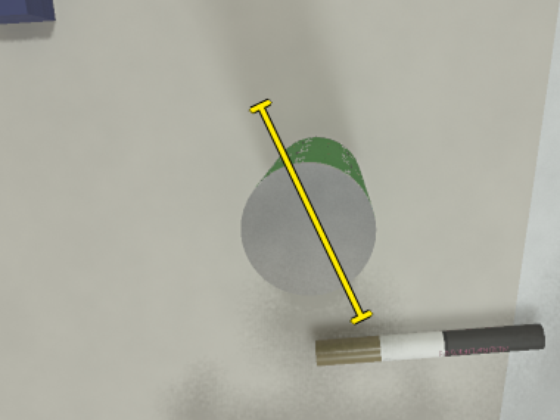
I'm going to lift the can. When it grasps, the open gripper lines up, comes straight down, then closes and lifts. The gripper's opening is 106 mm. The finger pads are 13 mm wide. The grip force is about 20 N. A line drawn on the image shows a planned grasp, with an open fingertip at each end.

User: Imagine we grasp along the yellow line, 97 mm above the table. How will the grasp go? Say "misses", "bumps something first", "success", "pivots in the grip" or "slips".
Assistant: success
